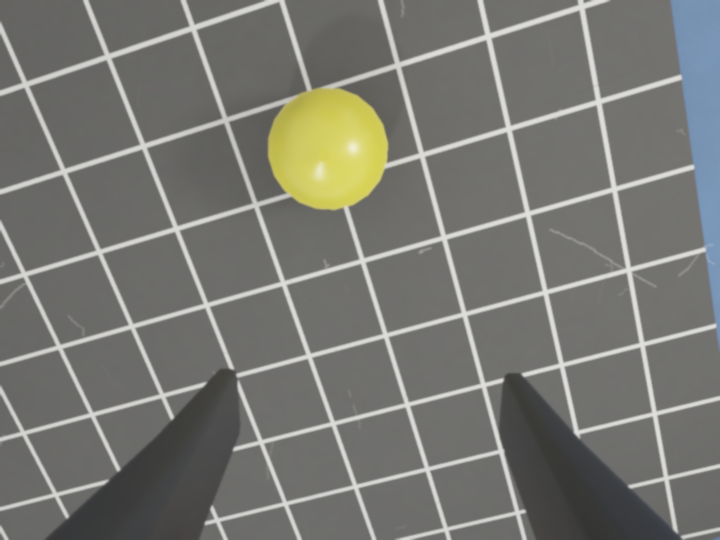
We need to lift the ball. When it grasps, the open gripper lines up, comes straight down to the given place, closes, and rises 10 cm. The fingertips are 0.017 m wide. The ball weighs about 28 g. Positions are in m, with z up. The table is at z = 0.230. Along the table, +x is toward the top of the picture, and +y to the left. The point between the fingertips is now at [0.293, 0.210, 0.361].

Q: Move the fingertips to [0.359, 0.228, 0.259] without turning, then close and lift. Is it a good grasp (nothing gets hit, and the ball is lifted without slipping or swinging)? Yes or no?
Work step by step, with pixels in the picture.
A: Open fingertips: [242, 92] and [402, 93]
Their height above the table: 0.029 m
Way in: clear.
The fingers overlap it by 0.012 m from their tips.
They meet a corner or a slope.
That's too steep for friction to hold.
Answer: No

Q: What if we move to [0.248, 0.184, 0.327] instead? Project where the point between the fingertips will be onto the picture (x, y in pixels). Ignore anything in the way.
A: [457, 483]

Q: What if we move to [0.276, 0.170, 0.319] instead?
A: [505, 386]
